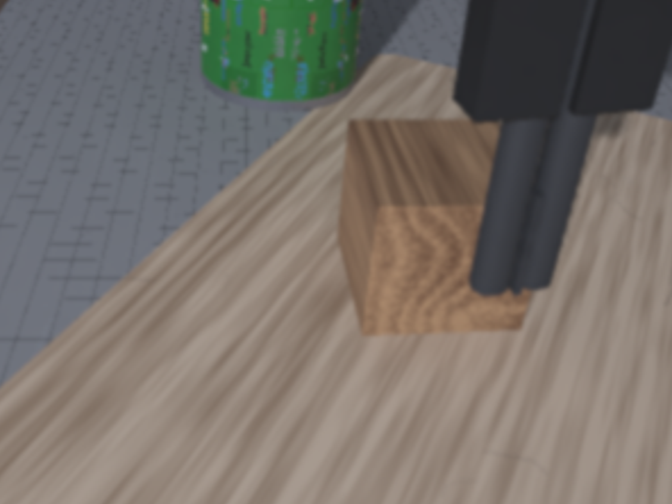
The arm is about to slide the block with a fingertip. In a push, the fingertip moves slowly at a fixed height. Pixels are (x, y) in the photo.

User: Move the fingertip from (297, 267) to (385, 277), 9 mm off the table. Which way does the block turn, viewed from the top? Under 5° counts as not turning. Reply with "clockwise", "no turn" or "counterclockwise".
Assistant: counterclockwise
